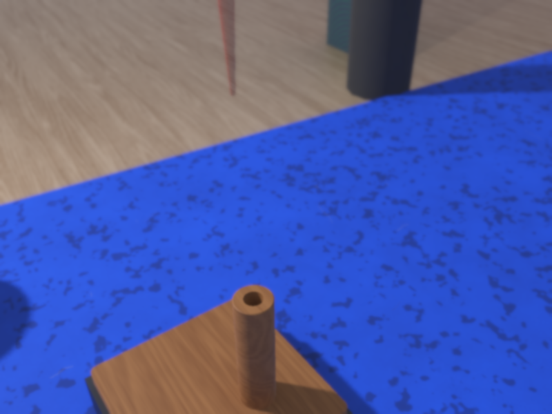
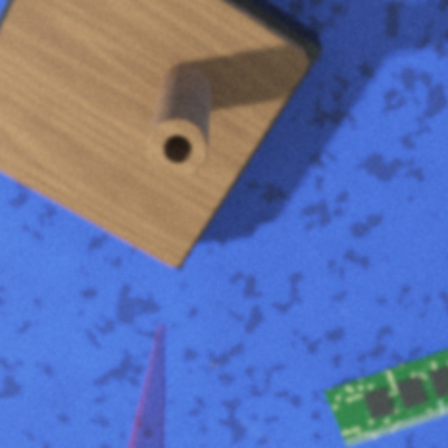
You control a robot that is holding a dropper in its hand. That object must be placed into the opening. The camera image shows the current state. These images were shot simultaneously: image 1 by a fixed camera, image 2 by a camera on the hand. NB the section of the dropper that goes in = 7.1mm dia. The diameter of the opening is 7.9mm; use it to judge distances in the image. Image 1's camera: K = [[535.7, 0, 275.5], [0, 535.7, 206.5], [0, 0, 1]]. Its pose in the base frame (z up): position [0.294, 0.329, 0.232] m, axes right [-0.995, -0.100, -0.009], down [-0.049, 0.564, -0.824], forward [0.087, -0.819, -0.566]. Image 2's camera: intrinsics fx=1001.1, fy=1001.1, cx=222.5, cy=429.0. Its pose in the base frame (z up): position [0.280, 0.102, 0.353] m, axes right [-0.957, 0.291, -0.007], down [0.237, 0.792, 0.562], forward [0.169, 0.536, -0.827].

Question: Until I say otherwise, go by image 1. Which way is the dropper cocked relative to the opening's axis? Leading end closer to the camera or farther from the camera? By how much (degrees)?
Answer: 1° farther
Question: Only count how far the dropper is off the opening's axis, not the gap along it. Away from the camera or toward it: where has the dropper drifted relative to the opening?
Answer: Toward it
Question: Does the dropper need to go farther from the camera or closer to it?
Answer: Farther from the camera, by 7 mm.
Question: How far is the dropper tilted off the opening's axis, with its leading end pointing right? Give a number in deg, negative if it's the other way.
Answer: 1
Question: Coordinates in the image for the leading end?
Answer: [233, 94]
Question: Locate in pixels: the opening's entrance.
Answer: [253, 298]
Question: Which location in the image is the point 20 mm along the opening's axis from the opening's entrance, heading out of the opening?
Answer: [251, 258]
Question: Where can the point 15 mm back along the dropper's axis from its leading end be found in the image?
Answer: [229, 41]
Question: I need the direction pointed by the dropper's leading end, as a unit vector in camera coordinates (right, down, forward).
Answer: [0.02, 0.82, 0.58]
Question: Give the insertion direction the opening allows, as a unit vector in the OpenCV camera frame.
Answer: [0.01, 0.82, 0.57]
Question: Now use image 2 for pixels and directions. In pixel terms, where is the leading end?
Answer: [162, 326]
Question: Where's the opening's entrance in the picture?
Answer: [177, 149]
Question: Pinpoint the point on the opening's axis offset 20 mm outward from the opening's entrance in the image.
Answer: [174, 175]
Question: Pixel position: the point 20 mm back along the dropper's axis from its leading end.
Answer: [155, 379]
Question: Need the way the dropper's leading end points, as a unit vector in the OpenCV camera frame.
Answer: [0.01, -0.58, 0.82]
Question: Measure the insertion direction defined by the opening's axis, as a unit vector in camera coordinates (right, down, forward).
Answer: [0.01, -0.56, 0.83]
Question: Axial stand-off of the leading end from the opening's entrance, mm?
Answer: 85 mm
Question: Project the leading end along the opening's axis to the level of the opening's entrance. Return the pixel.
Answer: [180, 177]
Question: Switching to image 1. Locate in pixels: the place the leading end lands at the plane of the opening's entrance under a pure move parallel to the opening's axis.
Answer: [245, 313]
